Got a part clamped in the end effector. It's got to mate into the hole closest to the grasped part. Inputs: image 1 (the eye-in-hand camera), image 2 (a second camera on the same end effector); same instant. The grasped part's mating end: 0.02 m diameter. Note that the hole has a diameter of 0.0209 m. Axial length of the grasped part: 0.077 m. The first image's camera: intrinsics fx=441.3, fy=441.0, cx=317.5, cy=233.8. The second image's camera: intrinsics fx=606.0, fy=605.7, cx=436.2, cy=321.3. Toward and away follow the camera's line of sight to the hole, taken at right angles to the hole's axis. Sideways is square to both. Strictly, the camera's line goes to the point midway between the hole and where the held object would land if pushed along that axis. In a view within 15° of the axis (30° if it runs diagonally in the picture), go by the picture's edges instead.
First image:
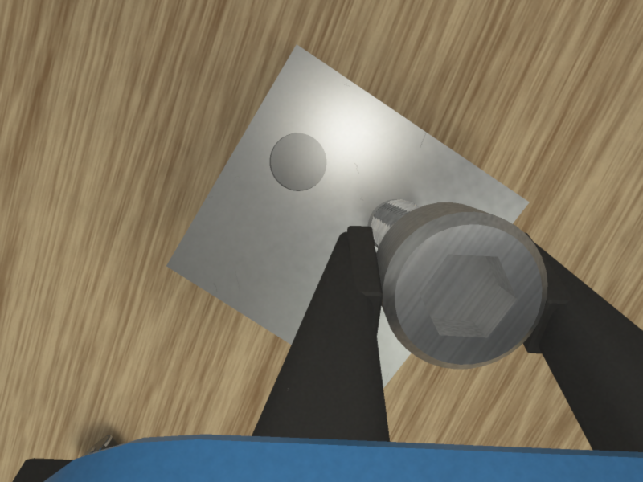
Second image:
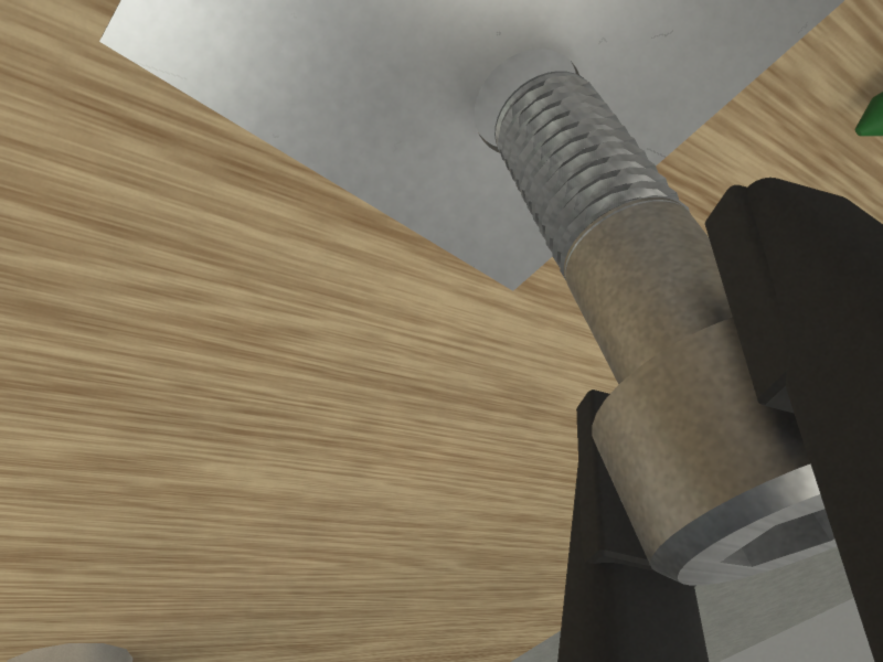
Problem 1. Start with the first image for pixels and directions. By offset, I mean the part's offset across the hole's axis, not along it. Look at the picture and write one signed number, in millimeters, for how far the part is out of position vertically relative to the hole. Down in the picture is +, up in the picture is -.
-1 mm
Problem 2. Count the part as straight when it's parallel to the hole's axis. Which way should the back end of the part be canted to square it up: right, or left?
It should be canted left.
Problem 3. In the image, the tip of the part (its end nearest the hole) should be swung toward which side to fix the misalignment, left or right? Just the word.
right
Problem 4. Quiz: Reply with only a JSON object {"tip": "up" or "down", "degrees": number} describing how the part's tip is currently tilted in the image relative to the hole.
{"tip": "down", "degrees": 1.9}
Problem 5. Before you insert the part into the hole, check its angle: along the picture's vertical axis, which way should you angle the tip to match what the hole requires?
Up
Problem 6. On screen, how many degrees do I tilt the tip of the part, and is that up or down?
1.9°, up
